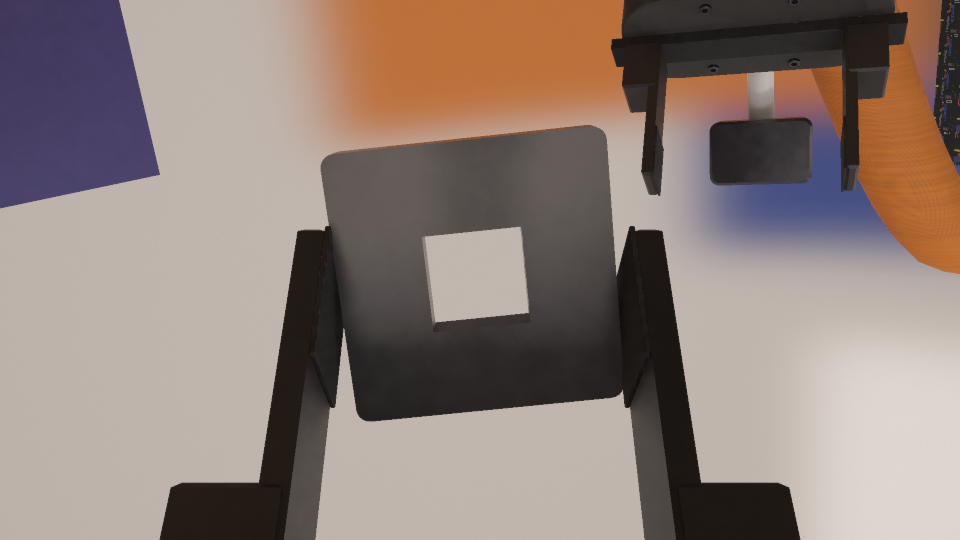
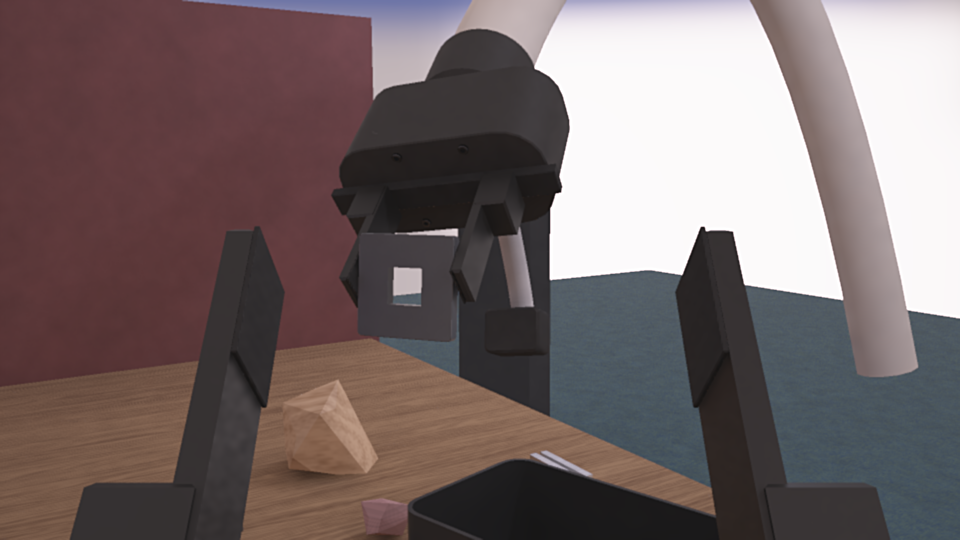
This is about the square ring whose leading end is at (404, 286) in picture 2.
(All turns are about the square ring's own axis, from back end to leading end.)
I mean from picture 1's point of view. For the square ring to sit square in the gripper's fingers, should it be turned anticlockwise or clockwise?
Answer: clockwise

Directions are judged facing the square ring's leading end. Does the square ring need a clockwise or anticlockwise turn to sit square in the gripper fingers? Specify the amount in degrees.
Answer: anticlockwise, 6 degrees
